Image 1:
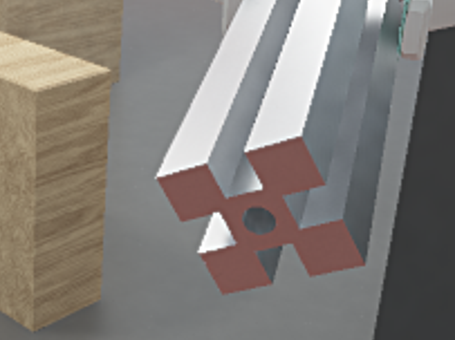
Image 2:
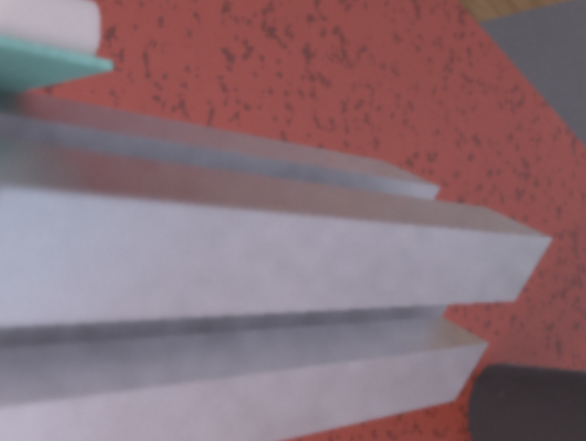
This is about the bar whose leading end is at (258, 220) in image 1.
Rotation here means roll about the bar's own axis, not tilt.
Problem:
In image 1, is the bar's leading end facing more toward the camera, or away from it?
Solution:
Toward

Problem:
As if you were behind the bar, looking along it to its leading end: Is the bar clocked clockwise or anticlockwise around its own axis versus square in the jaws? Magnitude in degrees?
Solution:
Clockwise, 29 degrees

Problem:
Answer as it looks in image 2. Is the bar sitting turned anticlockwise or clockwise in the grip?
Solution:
Clockwise

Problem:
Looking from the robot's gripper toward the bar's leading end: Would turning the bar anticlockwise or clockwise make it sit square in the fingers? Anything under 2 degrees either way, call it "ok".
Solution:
Anticlockwise
